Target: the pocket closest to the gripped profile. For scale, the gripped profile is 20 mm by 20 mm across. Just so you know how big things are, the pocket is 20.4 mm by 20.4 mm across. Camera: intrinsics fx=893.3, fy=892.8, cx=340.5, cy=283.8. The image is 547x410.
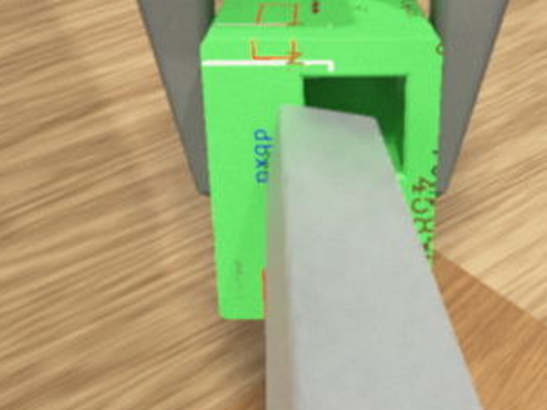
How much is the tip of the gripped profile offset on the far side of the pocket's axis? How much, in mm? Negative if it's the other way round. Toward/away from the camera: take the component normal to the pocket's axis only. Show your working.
Tip at [320, 158], pocket at [354, 128]
Gap along the axis ≈ 1.1 mm
Pushed straight in, it lands at [320, 156]
Its miss has a component of 25.5 px away from the camera
Scale that way ≈ 4.75 px/mm
Offset = 25.5 / 4.75 = 5.4 mm
Answer: 5.4
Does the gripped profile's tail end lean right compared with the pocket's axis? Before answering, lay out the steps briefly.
Tip at [320, 158]
50 mm back along its center line: [338, 268]
If it were straight, that would be at [323, 268]
The difference has a component of 15.5 px right
At about 6.54 px/mm, that's 15.5 / 6.54 = 2.4 mm
Its tail end leans asin(2.4 / 50) = 3° that way, so its tip points left
Answer: yes
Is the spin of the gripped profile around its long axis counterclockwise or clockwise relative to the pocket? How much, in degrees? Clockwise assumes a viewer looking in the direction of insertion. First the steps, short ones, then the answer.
Across its tip, its midline runs from [271, 150] to [368, 165]
Matched to the pocket, that would run from [270, 159] to [369, 156]
So it's rolled about 10° clockwise
Answer: clockwise, 10 deg
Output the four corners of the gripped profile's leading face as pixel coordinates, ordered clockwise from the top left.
[278, 102], [378, 118], [359, 210], [264, 196]
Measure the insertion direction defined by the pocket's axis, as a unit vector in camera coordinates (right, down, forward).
[-0.03, -0.46, 0.89]
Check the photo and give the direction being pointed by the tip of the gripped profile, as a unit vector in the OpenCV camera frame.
[-0.08, -0.46, 0.88]
